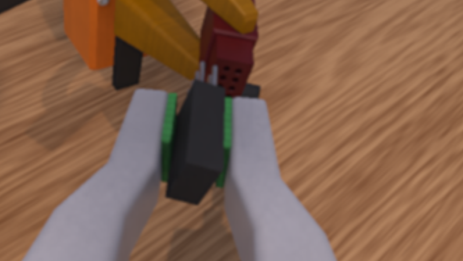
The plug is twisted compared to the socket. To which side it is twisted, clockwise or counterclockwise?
Clockwise
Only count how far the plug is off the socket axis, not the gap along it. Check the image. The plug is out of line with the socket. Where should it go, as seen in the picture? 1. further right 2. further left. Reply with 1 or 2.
1
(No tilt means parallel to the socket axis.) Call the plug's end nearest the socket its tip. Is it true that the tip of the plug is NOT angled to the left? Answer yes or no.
yes
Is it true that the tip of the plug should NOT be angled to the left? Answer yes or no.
no
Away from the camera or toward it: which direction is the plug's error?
Toward the camera.
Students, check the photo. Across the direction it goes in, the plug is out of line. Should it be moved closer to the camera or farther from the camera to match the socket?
Farther
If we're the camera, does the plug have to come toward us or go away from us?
away from us
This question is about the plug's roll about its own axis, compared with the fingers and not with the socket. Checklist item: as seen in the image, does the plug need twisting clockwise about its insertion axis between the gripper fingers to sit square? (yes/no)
No
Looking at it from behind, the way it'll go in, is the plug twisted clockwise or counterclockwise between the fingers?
clockwise
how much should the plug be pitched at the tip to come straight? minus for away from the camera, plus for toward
+2°
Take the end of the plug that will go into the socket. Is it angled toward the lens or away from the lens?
Away from the lens
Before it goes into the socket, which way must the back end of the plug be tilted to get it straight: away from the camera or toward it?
The back end must be tilted 2° away from the camera.
